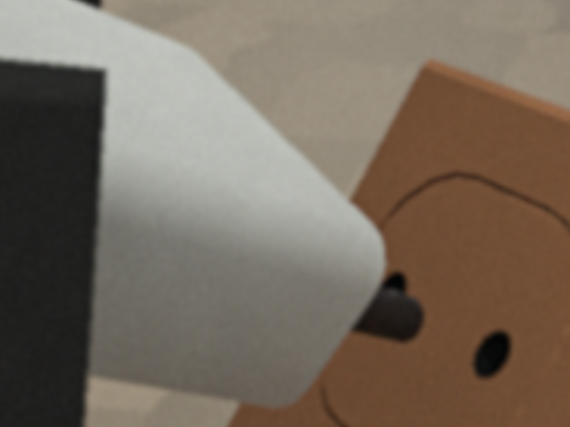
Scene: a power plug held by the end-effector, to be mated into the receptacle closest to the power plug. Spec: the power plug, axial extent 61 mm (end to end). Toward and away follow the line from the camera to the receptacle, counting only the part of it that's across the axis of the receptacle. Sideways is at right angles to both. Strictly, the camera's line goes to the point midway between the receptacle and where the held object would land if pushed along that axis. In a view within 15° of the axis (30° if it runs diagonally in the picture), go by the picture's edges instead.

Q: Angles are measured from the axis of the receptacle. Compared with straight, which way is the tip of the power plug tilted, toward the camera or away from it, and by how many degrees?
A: Away from the camera, 20°

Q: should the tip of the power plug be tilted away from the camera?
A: no

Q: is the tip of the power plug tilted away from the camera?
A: yes

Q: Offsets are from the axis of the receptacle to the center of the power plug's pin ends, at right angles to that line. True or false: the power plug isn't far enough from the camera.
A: False

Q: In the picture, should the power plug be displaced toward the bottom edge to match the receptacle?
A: Yes

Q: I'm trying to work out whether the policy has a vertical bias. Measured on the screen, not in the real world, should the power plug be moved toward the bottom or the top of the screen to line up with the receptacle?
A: Bottom

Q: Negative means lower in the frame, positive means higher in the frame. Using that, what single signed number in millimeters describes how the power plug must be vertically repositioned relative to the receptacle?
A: -1.1 mm

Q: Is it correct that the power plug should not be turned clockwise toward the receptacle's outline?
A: Yes

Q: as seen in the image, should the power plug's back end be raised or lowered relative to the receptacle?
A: it should be raised.
